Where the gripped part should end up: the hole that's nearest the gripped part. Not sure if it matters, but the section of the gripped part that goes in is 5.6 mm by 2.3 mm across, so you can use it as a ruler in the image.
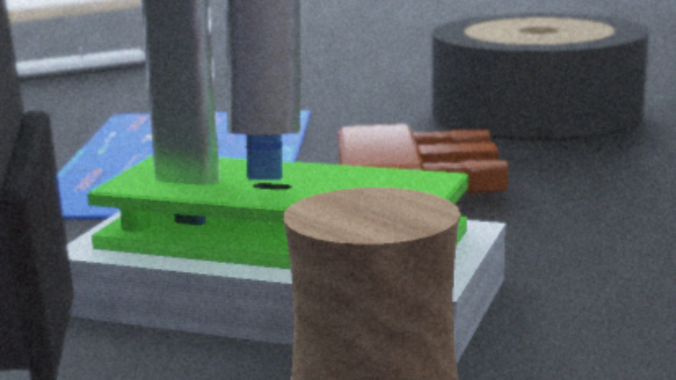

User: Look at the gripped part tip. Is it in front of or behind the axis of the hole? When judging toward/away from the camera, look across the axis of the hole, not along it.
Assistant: In front
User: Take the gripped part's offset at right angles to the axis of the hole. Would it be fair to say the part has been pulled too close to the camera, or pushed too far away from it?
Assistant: pulled
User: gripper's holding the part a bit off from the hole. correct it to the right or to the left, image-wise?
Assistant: to the right
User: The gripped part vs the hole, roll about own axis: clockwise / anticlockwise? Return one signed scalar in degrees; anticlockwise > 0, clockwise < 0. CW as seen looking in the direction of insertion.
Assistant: 20.2
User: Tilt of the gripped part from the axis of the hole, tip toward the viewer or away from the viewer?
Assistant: Toward
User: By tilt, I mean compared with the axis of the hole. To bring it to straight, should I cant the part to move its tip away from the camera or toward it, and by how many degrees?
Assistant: Tip away from the camera, 5.1°
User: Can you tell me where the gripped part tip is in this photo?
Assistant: (264, 179)
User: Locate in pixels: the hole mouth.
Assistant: (272, 186)
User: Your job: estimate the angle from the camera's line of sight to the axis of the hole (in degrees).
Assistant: 72.7°
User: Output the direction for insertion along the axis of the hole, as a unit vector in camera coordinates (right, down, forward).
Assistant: [0.04, 0.94, 0.34]
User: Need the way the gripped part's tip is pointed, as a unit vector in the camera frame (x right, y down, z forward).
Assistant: [0.01, 0.97, 0.26]
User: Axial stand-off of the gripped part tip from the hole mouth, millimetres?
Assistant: 2 mm
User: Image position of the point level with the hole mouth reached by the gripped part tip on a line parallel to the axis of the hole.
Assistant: (265, 193)
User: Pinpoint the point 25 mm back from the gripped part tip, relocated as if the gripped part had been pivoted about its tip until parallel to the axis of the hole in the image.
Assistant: (256, 19)
